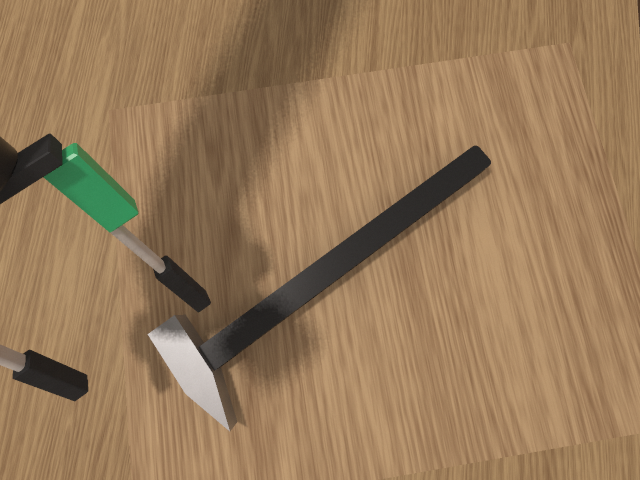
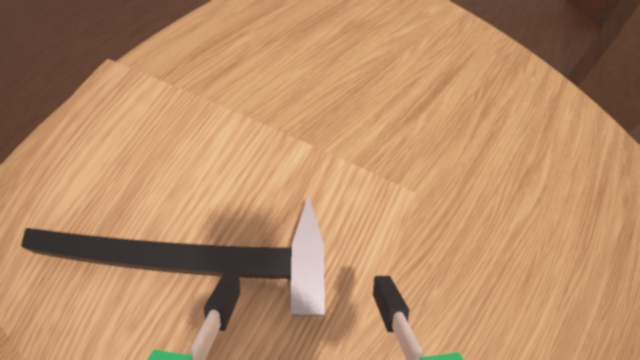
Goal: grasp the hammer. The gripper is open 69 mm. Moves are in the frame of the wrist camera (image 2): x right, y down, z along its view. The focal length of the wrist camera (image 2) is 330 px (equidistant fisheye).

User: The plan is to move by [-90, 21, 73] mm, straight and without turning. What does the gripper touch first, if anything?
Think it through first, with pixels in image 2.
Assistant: Path of the gripper's tip: [306, 286] to [195, 277]
Height above the table: 61 mm to -17 mm
After 57 mm, a finger hits the hammer at [297, 291].
Answer: The hammer
